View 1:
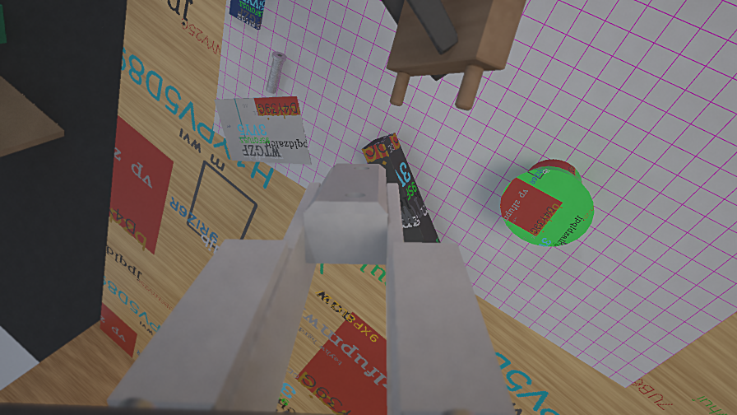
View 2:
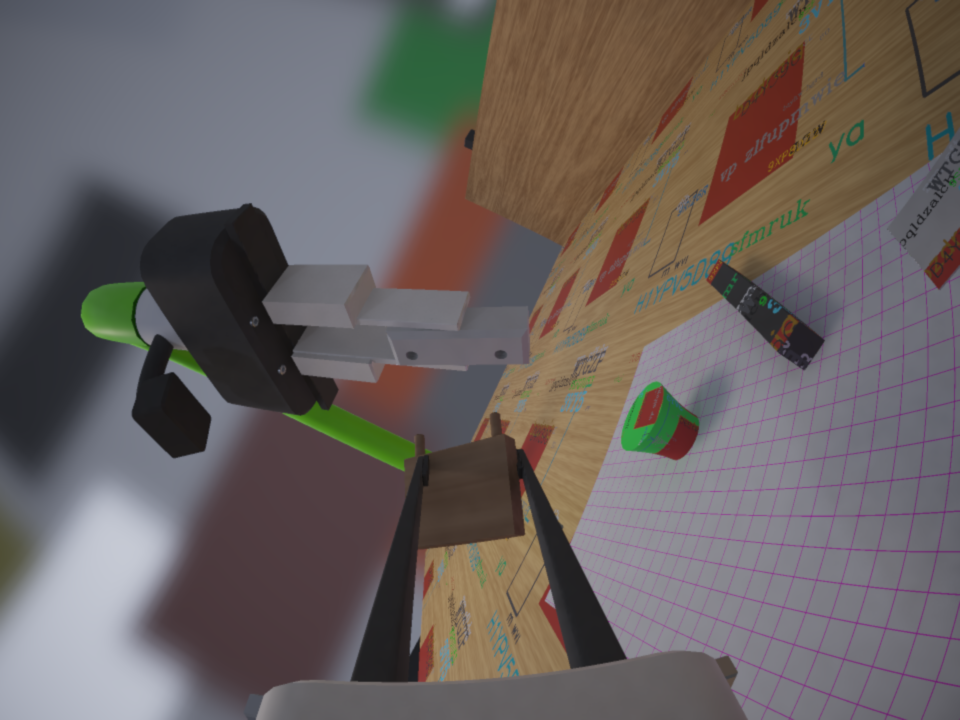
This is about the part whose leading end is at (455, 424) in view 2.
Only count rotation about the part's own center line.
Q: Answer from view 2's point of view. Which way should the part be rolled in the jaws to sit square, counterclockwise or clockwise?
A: clockwise
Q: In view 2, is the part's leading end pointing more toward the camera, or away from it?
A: away
